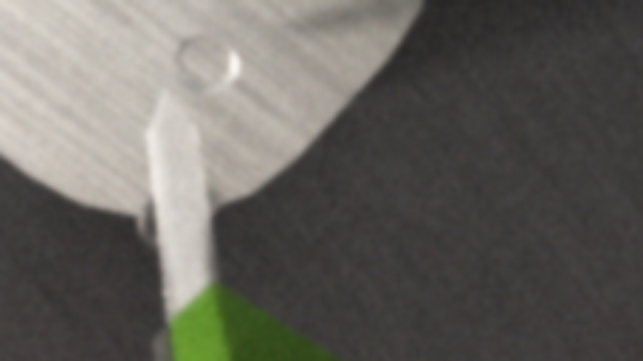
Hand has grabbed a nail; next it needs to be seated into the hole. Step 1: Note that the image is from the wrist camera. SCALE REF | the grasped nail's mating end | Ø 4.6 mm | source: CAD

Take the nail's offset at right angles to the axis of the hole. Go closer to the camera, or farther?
Closer.

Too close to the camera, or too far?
Too far.

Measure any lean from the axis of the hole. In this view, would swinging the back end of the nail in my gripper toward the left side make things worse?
No
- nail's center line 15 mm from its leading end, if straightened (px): [146, 160]
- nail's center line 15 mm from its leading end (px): [179, 187]
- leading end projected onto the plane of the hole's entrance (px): [174, 68]

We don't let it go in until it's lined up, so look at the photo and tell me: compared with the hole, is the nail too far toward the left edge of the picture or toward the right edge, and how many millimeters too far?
Toward the left edge, 2.8 mm

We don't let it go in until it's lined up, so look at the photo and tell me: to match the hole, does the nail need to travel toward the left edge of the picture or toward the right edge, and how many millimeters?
Toward the right edge, 2.8 mm
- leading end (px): [167, 92]
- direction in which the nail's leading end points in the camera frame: [-0.05, -0.53, 0.84]

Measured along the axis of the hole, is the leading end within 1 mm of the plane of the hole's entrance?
no
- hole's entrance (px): [205, 64]

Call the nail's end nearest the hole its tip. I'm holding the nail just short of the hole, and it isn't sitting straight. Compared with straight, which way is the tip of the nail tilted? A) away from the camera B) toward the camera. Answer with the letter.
B
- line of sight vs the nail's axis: 35 degrees
